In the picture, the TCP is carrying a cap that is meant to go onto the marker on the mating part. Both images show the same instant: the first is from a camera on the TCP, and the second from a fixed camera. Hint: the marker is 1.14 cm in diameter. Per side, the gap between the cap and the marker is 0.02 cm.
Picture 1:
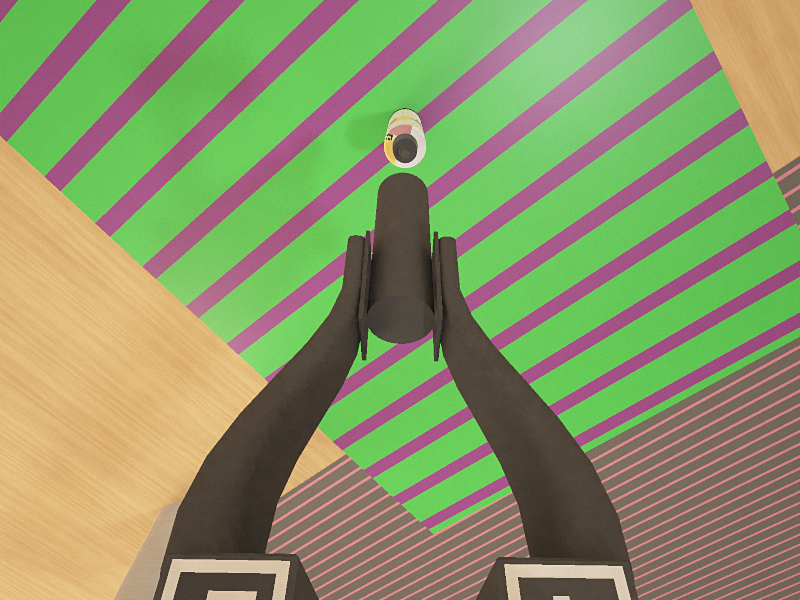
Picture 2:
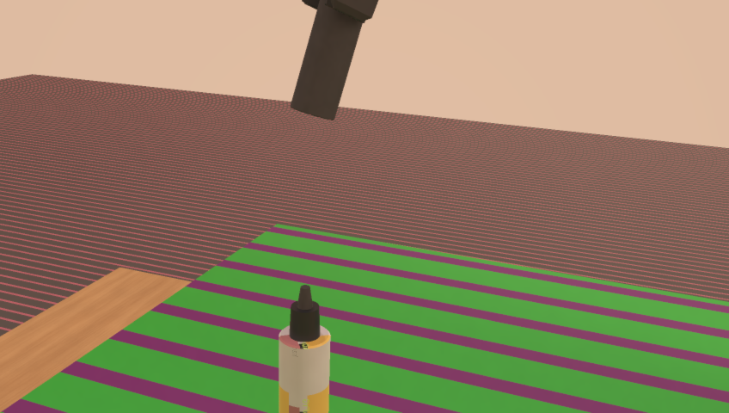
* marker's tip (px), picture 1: (405, 154)

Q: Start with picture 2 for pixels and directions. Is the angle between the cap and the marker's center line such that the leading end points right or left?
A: left

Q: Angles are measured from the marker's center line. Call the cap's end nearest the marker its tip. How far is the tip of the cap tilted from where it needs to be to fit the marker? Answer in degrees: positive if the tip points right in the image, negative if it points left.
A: -15°
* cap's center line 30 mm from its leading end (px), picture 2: (337, 23)
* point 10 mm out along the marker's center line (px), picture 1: (405, 158)
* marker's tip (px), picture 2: (305, 286)
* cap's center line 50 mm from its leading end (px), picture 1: (400, 310)
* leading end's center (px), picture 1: (402, 195)
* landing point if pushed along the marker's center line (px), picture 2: (309, 286)

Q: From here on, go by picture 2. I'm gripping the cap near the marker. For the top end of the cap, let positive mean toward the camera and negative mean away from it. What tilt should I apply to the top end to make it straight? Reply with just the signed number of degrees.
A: 8

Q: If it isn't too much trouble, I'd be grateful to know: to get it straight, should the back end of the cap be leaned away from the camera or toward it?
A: Toward
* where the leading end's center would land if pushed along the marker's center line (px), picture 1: (403, 157)

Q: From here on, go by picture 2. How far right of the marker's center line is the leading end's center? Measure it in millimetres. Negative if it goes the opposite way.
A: 2
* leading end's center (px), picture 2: (312, 113)

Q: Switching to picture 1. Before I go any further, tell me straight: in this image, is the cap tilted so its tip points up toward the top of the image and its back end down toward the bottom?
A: Yes

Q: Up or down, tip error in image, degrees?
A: Up 17°
